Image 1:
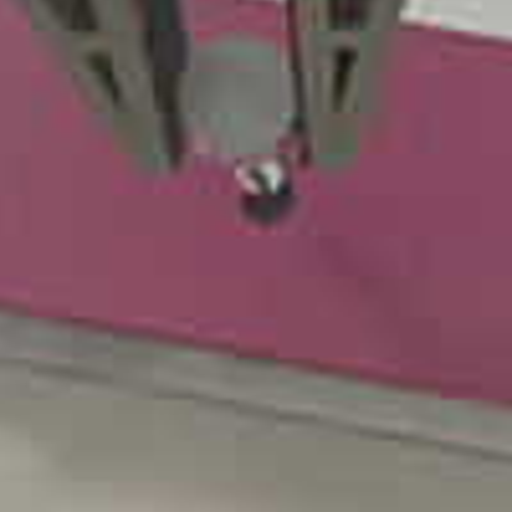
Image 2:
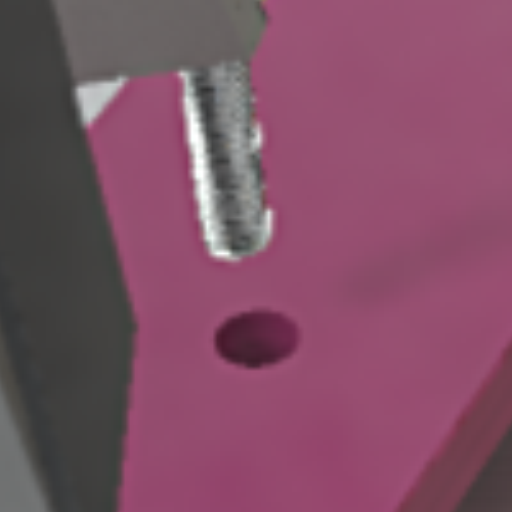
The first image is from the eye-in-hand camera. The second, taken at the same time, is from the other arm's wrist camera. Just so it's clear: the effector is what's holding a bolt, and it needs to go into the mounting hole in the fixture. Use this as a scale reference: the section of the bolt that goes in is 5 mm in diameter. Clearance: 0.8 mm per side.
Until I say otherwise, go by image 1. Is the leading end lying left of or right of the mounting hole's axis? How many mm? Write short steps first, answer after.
Leading end at (260, 172), mounting hole at (267, 197)
Gap along the axis ≈ 9.8 mm
Pushed straight in, it lands at (267, 193)
Its miss has a component of 0.1 px left
Scale that way ≈ 8.5 px/mm
Offset = 0.1 / 8.5 = 0.0 mm
Final answer: 0.0 mm
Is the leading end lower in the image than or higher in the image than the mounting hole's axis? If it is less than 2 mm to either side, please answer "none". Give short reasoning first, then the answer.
Leading end at (260, 172), mounting hole at (267, 197)
Gap along the axis ≈ 9.8 mm
Pushed straight in, it lands at (267, 193)
Its miss has a component of 4.6 px up in the image
Scale that way ≈ 8.29 px/mm
Offset = 4.6 / 8.29 = 0.6 mm
Final answer: none
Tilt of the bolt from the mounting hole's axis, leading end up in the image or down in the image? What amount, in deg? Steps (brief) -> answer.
Leading end at (260, 172)
20 mm back along its center line: (246, 122)
If it were straight, that would be at (246, 123)
The difference has a component of 1.0 px up in the image
At about 9.62 px/mm, that's 1.0 / 9.62 = 0.1 mm
Its top leans asin(0.1 / 20) = 0° that way
Final answer: 0°
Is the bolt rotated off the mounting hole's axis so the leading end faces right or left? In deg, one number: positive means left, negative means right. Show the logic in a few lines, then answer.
Leading end at (260, 172)
20 mm back along its center line: (246, 122)
If it were straight, that would be at (246, 123)
The difference has a component of 0.3 px right
At about 9.99 px/mm, that's 0.3 / 9.99 = 0.0 mm
Its top leans asin(0.0 / 20) = 0° that way
Final answer: 0
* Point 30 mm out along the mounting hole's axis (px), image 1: (246, 128)
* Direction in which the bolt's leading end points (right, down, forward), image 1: [0.01, 0.26, 0.97]
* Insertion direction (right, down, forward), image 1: [0.02, 0.26, 0.97]
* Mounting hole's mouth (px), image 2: (257, 338)
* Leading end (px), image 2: (237, 239)
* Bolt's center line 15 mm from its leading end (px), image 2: (217, 78)
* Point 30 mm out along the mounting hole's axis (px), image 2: (218, 21)
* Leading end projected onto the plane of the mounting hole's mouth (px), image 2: (249, 337)
